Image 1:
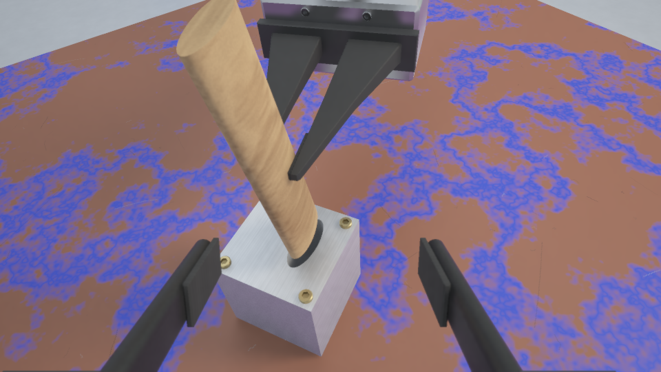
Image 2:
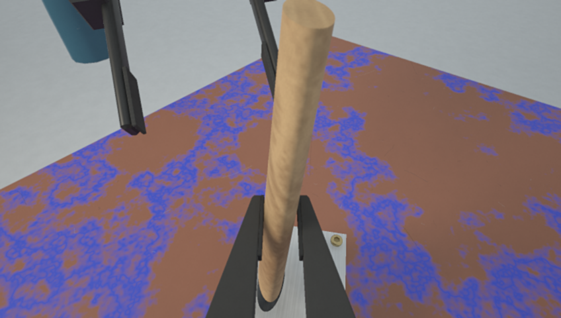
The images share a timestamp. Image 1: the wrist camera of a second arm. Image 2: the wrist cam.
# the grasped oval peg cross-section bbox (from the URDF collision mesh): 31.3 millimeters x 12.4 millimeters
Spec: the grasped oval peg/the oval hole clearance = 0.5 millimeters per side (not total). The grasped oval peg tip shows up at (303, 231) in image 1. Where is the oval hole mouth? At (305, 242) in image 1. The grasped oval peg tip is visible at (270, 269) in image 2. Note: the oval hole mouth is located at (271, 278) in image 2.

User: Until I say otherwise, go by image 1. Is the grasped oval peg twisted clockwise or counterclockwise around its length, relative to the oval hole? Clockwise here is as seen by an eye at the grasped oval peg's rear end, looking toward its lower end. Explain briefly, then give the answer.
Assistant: Across its lower end, its midline runs from (292, 229) to (314, 232)
Matched to the oval hole, that would run from (293, 227) to (314, 234)
So it's rolled about 10° counterclockwise
Answer: Counterclockwise

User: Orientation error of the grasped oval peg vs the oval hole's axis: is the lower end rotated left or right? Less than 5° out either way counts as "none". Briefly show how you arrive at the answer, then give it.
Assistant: Lower end at (303, 231)
50 mm back along its center line: (274, 169)
If it were straight, that would be at (289, 161)
The difference has a component of 16.2 px left
At about 2.43 px/mm, that's 16.2 / 2.43 = 6.7 mm
Its rear end leans asin(6.7 / 50) = 8° that way, so its lower end points right
Answer: Right

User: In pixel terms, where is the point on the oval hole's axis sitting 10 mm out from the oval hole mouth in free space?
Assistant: (303, 231)

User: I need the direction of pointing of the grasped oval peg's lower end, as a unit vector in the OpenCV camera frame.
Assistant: [0.18, 0.59, 0.78]

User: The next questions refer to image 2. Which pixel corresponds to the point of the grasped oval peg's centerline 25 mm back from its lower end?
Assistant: (275, 239)

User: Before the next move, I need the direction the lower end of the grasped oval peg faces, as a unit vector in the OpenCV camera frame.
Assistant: [-0.10, 0.77, 0.63]

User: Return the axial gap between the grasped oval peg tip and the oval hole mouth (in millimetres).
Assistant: 10.3

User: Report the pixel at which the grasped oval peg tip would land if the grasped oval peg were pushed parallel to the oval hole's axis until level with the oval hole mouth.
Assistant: (271, 278)

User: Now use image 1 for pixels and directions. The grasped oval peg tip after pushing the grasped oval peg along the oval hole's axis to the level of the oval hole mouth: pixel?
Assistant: (305, 242)
